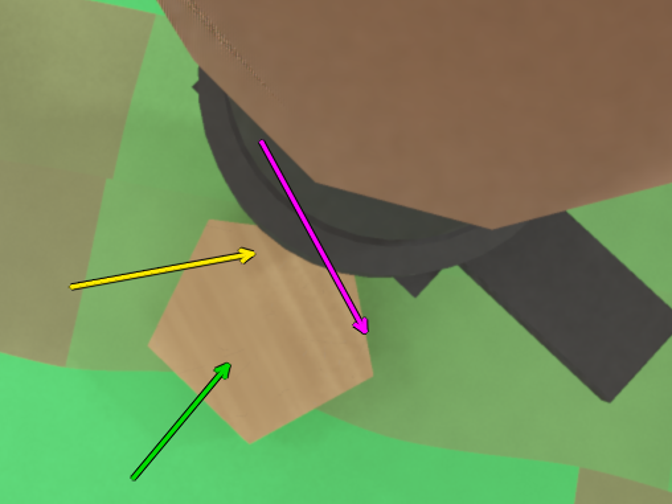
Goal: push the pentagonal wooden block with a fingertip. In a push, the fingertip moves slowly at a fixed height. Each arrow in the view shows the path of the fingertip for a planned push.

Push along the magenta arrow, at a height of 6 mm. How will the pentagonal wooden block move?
It slides, and turns clockwise by about 40° (seen from above).

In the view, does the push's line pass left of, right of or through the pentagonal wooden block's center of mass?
Right of it

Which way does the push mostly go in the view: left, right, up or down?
down

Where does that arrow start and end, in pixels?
From (261, 141) to (364, 331)
